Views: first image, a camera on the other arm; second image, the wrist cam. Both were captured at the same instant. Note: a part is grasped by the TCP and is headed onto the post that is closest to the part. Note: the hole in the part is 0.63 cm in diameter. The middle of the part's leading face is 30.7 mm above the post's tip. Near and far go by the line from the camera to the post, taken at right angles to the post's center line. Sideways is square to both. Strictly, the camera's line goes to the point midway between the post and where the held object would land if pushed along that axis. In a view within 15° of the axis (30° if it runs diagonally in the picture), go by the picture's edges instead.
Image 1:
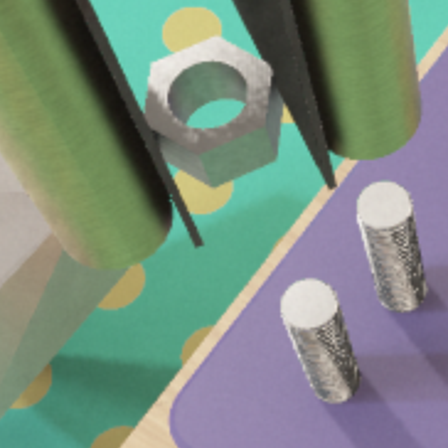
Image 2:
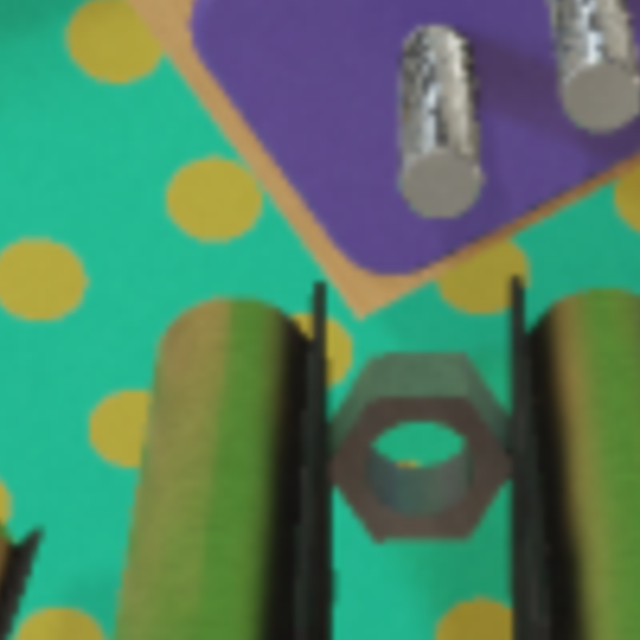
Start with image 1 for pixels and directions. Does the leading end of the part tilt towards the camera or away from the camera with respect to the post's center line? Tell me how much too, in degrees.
towards, 2.4°
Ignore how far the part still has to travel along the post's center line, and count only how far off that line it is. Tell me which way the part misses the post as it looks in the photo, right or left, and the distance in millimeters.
Left, 1.9 millimeters
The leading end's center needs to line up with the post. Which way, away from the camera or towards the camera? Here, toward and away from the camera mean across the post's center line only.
towards
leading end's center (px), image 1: [222, 132]
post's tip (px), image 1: [308, 303]
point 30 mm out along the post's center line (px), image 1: [252, 144]
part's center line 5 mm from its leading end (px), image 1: [208, 95]
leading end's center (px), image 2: [419, 420]
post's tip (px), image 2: [440, 185]
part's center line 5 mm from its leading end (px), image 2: [419, 468]
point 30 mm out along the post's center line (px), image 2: [448, 436]
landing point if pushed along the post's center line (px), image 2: [416, 164]
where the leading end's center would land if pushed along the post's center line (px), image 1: [286, 297]
